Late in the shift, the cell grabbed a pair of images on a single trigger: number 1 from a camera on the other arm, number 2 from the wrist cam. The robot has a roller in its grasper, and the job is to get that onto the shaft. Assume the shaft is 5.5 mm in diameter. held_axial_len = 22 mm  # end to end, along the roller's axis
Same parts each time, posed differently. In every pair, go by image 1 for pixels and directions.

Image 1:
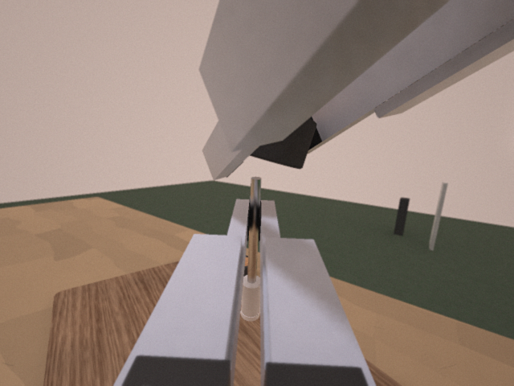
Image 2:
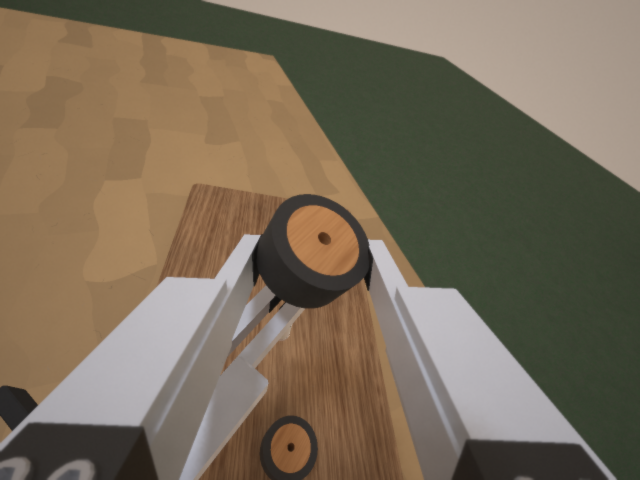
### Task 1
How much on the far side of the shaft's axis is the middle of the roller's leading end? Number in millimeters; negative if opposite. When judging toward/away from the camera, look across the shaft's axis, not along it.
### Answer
3

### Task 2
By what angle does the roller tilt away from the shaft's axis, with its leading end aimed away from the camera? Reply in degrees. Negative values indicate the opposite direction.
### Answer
-9
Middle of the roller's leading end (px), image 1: (260, 157)
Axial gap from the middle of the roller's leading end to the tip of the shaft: 10 mm

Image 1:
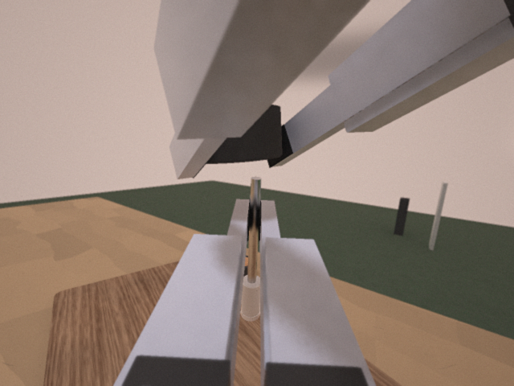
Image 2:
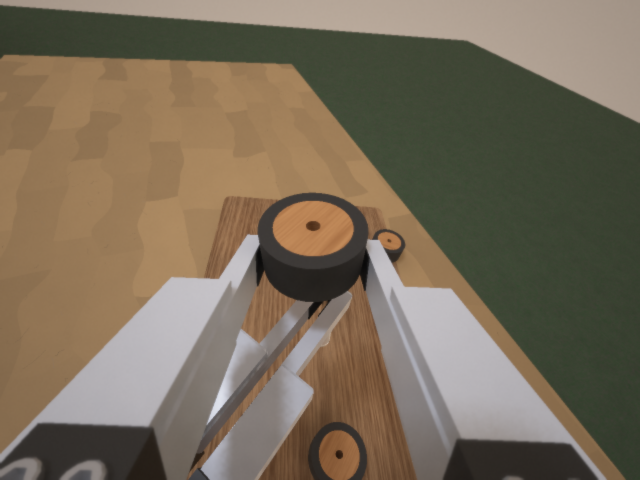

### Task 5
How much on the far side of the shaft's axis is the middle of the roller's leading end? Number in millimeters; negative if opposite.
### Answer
-1

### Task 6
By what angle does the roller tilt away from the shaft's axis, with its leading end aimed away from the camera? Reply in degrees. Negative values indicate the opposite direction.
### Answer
-7
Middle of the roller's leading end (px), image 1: (237, 158)
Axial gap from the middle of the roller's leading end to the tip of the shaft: 10 mm

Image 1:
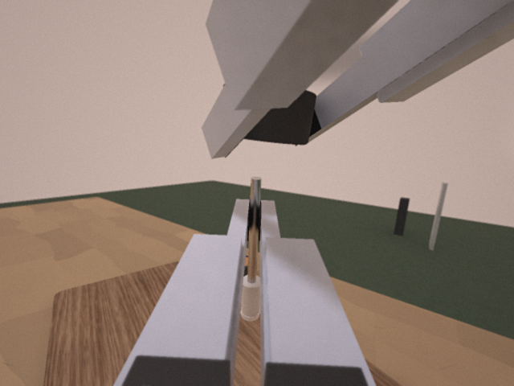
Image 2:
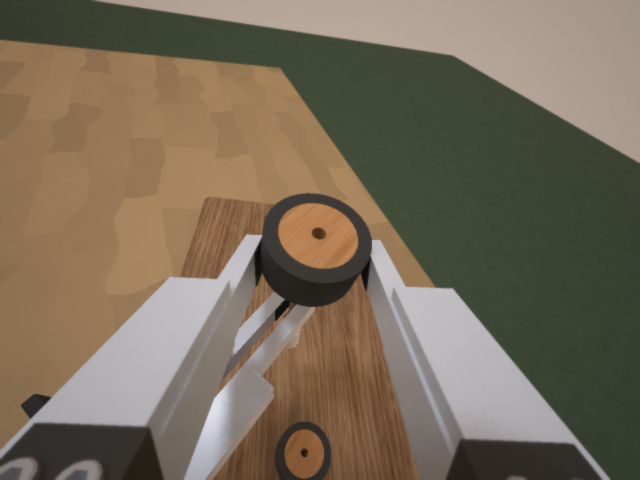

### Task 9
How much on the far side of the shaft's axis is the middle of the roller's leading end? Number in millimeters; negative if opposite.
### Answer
5

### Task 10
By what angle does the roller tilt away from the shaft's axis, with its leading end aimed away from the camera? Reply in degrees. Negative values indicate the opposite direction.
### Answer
-4
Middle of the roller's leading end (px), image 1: (263, 139)
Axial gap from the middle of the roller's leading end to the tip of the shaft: 19 mm

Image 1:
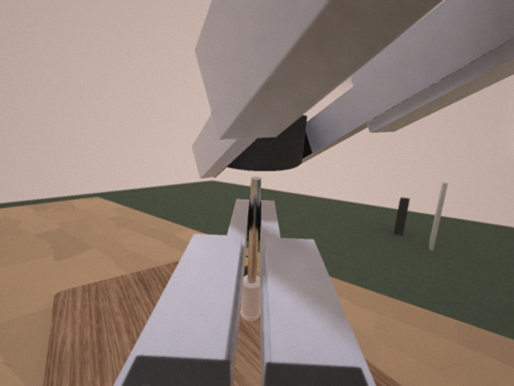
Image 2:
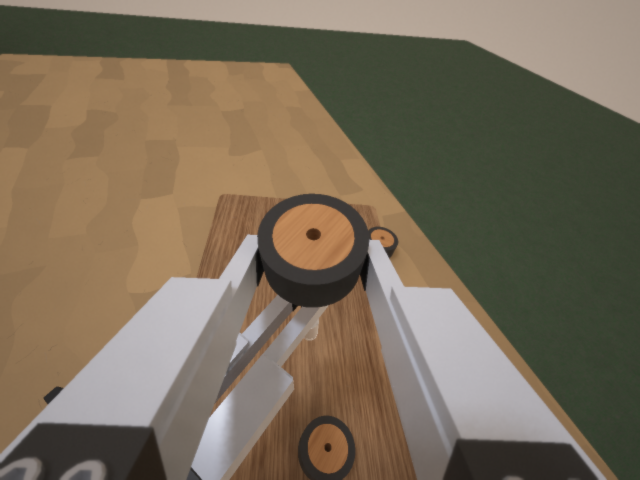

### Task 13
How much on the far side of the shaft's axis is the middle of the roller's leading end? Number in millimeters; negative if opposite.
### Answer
0

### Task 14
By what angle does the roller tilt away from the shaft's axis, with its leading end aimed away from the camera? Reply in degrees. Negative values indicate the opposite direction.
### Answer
0
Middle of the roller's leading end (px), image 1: (257, 160)
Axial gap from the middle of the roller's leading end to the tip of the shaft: 9 mm

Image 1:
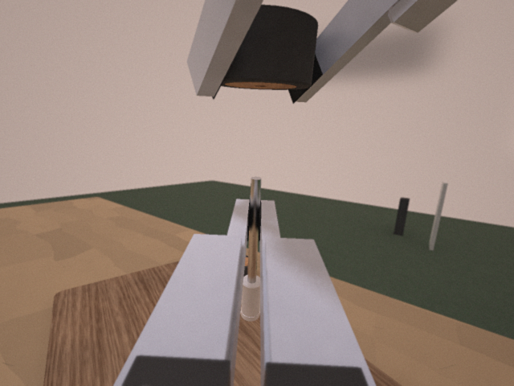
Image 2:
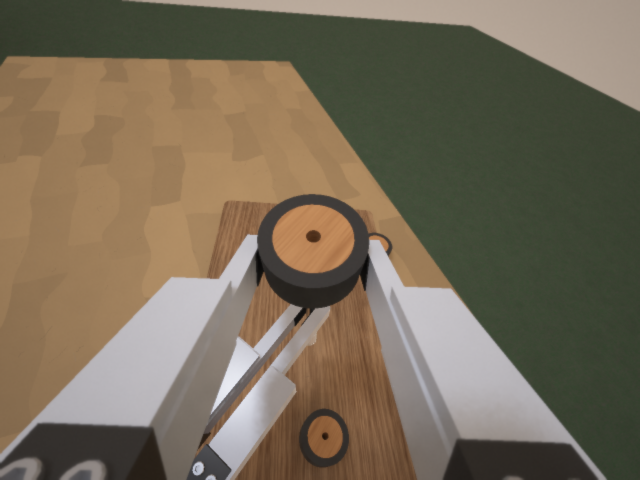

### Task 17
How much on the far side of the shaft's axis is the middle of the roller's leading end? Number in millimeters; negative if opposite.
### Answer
0

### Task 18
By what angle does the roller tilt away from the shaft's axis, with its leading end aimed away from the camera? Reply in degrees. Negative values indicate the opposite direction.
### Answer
0
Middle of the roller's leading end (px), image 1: (260, 86)
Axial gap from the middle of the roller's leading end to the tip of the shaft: 43 mm

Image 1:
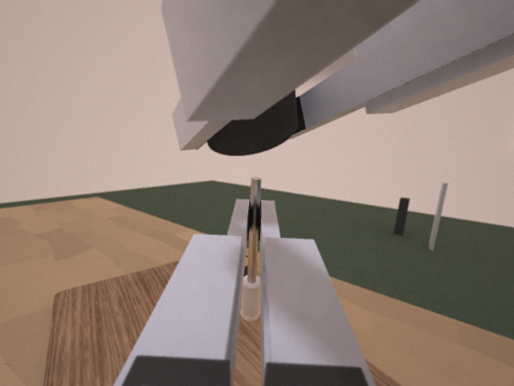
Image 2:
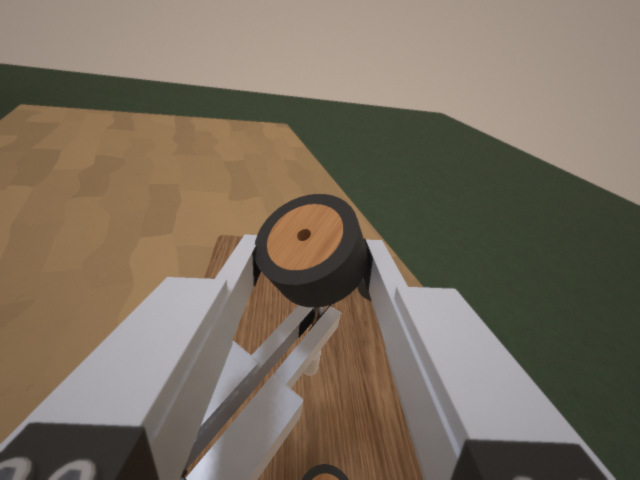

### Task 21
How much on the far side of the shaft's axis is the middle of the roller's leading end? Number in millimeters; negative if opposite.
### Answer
1

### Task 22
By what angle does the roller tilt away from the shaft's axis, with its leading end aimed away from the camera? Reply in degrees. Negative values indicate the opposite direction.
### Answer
20
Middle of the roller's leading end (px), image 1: (251, 131)
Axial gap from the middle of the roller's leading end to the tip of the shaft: 23 mm
